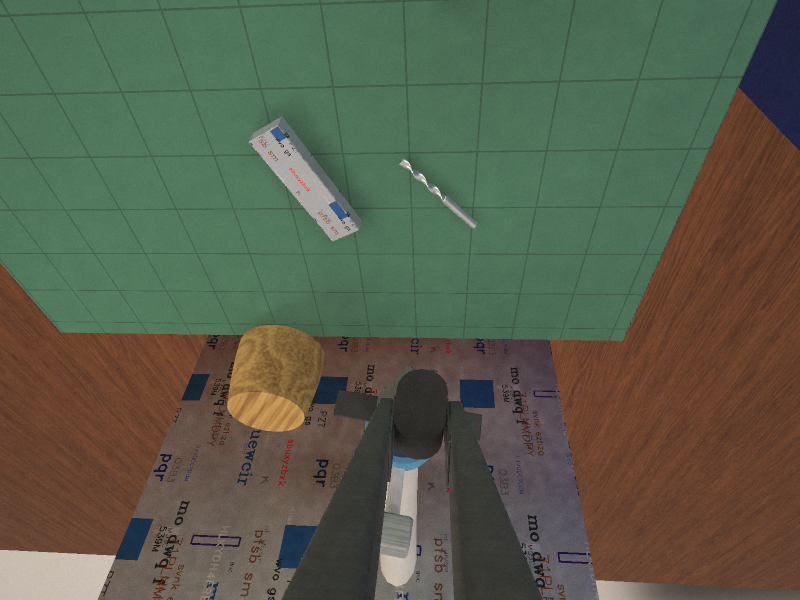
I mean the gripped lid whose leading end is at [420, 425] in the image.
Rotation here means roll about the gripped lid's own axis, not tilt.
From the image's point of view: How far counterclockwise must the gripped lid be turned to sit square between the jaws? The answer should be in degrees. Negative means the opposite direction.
4

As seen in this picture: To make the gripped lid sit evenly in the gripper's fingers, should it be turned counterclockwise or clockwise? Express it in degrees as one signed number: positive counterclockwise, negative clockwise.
4

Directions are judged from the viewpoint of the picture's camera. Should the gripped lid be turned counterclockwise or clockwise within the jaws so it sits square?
counterclockwise
